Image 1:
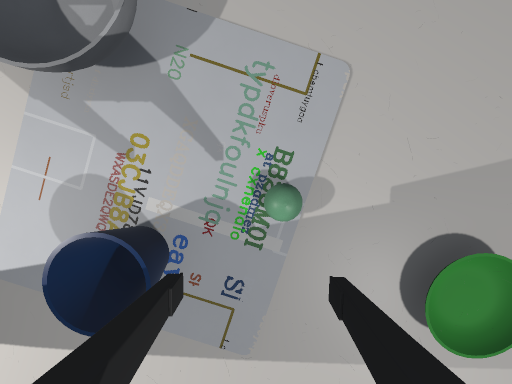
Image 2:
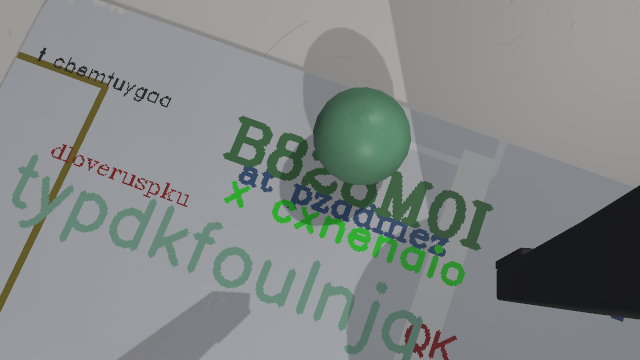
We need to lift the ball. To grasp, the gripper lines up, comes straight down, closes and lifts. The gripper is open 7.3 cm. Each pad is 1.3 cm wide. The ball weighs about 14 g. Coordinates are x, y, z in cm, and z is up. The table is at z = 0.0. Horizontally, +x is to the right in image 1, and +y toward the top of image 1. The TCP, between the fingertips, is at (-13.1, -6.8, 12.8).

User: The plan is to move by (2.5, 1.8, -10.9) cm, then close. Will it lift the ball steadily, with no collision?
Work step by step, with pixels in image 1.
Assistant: Open fingertips: (244, 212) and (323, 213)
Their height above the table: 1.9 cm
Way in: clear.
The fingers overlap it by 1.6 cm from their tips.
Width at the pads: 3.3 cm
Once gripped, the pads press on it about 15° from head-on.
Weight: about 14 g
Center of mass: (283, 202), 0.9 cm horizontally from the middle of where it's gripped
The pads can hold that.
Answer: Yes.

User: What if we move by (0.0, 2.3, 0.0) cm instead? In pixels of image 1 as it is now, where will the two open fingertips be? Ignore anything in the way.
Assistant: (182, 239) and (330, 242)

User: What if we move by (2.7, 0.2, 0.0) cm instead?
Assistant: (237, 281) and (383, 285)
